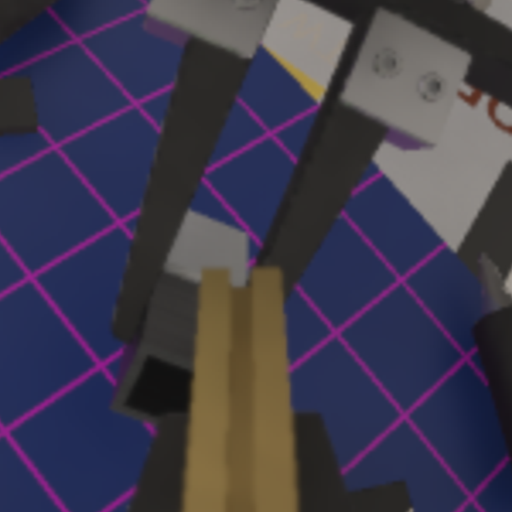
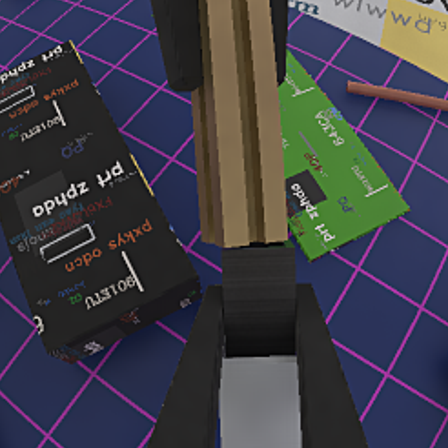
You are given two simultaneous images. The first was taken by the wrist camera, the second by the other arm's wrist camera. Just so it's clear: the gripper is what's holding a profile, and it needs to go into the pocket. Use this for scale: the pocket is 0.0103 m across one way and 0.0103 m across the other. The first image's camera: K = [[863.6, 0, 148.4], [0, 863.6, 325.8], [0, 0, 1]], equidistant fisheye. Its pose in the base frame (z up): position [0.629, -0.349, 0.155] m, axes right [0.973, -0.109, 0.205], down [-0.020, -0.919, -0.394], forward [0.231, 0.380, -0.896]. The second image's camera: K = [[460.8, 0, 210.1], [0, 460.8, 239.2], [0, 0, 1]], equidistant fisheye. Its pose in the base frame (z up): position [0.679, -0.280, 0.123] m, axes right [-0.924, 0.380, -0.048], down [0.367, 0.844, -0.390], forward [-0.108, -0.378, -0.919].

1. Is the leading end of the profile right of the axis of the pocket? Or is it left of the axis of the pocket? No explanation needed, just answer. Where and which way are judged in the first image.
Right

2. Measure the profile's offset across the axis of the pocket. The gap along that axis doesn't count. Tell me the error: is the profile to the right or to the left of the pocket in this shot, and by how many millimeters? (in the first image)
To the right, 8.8 millimeters

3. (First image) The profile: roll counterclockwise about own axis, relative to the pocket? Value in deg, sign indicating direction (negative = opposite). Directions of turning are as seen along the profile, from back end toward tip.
25

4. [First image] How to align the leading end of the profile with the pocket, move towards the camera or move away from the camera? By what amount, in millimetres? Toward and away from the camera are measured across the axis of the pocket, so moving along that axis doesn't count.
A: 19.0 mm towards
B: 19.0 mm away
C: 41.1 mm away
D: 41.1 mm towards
B

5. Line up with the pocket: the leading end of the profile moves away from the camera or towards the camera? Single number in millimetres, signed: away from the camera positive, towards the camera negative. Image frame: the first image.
19.0

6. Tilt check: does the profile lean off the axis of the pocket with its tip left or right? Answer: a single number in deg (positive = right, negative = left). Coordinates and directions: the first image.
-1
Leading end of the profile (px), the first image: (241, 301)
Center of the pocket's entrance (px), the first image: (168, 392)
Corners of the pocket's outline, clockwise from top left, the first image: (148, 354), (214, 379), (187, 429), (123, 405)
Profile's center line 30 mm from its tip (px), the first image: (241, 458)
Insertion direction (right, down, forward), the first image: [0.11, -0.55, 0.83]
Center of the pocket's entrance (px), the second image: (257, 243)
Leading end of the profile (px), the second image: (243, 240)
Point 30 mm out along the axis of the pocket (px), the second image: (250, 92)
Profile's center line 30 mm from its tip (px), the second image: (229, 46)
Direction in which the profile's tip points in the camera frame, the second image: [0.07, 0.99, 0.12]
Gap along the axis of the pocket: 3.3 mm
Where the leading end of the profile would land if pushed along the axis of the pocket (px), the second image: (244, 262)
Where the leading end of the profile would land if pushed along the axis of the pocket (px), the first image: (242, 287)
